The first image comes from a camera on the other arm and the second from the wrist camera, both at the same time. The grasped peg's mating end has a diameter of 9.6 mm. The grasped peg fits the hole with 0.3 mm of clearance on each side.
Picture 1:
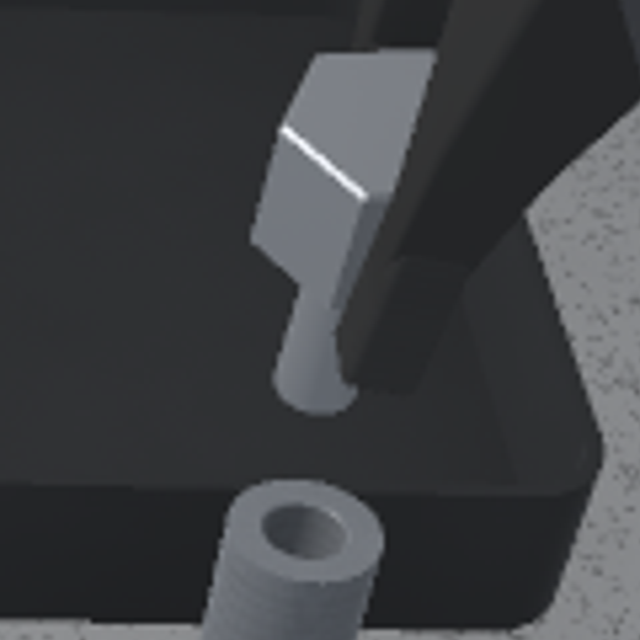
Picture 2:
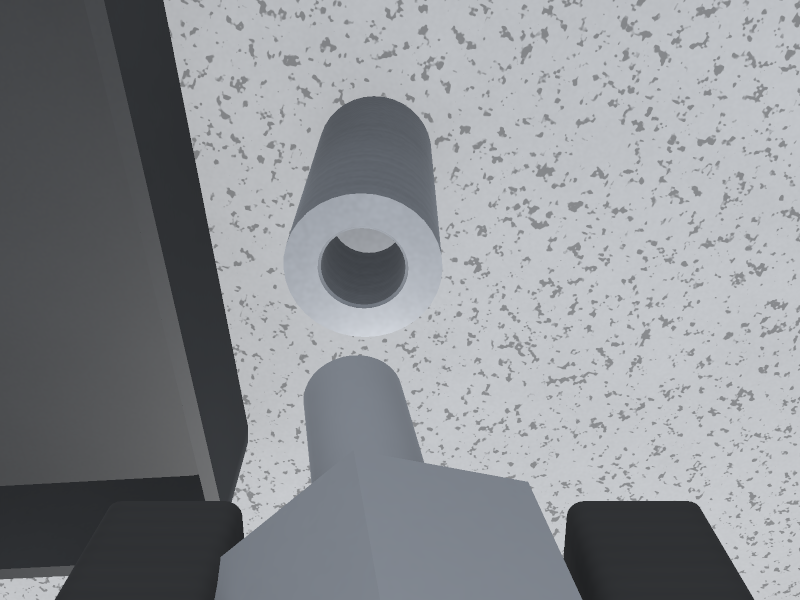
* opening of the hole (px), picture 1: [305, 530]
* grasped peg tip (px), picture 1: [315, 382]
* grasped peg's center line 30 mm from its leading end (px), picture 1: [376, 191]
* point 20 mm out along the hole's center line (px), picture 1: [338, 400]
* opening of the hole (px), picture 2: [363, 268]
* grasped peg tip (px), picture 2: [353, 397]
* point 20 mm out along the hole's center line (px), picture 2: [353, 357]
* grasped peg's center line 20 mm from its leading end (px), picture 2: [382, 548]
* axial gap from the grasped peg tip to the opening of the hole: 22 mm
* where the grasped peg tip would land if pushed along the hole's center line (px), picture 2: [363, 291]
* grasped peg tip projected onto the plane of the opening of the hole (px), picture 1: [280, 528]

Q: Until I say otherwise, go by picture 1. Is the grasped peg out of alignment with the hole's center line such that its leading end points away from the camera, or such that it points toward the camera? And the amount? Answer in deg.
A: away, 9.1 deg

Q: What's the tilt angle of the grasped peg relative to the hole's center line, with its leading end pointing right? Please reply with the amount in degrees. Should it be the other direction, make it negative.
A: -2.7

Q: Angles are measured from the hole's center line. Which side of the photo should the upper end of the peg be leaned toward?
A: The left.
